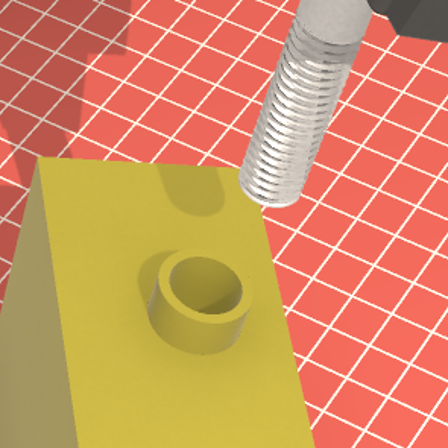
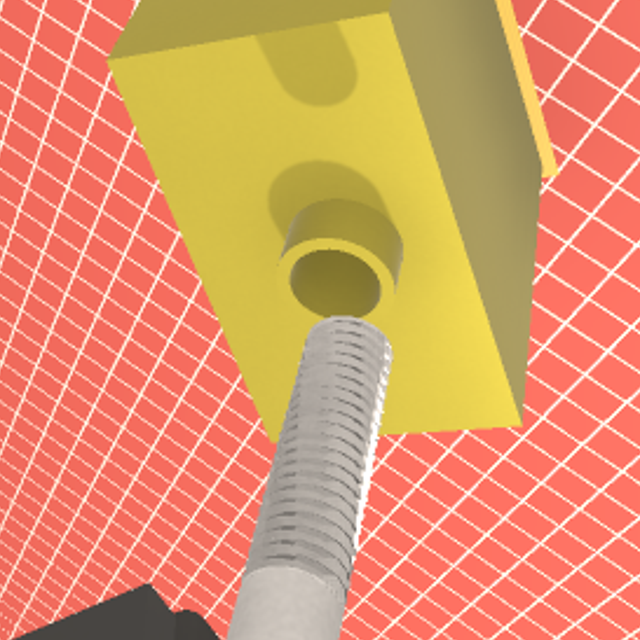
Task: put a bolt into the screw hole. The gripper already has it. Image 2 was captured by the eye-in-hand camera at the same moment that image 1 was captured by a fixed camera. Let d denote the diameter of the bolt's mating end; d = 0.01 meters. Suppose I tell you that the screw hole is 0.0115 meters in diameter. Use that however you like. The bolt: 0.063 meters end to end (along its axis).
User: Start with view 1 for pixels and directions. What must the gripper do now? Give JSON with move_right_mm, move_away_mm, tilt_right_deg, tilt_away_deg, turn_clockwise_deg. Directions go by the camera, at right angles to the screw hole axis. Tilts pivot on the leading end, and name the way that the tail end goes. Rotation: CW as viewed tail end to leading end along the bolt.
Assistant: {"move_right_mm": -3.6, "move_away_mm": -7.5, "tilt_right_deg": 0, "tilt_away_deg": 0, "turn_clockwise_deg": 0}

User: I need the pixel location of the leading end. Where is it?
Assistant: [269, 185]

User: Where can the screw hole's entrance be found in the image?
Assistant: [206, 285]

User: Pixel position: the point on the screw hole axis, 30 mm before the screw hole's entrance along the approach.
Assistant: [256, 147]

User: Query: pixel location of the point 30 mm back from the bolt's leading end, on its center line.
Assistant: [326, 34]

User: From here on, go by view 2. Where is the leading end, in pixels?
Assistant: [349, 347]

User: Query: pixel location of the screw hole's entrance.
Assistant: [335, 285]

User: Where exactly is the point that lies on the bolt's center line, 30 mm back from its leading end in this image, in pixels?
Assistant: [296, 577]

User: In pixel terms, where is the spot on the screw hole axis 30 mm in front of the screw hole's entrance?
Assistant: [286, 476]

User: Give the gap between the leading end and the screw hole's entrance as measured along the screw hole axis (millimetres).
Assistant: 17.1 mm

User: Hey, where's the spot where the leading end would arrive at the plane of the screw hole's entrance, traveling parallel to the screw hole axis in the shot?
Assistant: [372, 246]

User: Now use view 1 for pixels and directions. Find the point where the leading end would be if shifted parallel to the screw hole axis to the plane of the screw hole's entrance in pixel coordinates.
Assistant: [240, 260]
